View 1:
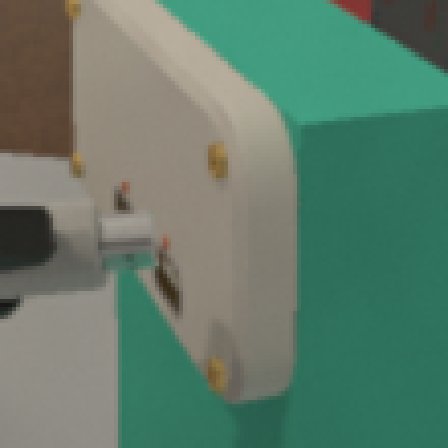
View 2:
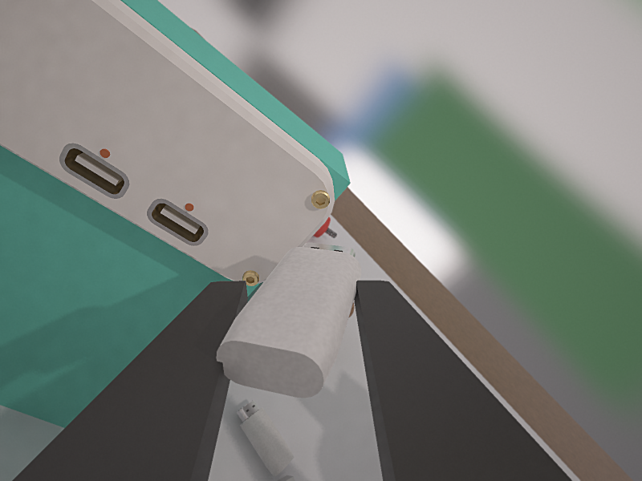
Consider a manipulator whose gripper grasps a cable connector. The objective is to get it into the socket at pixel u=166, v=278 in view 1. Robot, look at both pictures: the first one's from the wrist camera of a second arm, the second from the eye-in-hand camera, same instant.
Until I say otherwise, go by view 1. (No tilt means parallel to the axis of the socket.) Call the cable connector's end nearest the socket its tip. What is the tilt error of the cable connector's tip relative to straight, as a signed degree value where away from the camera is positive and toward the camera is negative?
-17°

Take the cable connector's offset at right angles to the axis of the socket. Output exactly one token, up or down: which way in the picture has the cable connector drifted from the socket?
up

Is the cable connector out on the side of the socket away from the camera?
No

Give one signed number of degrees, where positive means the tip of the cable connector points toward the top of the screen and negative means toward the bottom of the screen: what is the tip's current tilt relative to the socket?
-3

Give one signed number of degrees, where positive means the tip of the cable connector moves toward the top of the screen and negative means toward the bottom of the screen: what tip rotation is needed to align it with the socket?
3

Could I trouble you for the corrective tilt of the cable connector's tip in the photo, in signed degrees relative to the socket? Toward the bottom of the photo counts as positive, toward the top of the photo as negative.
-3°
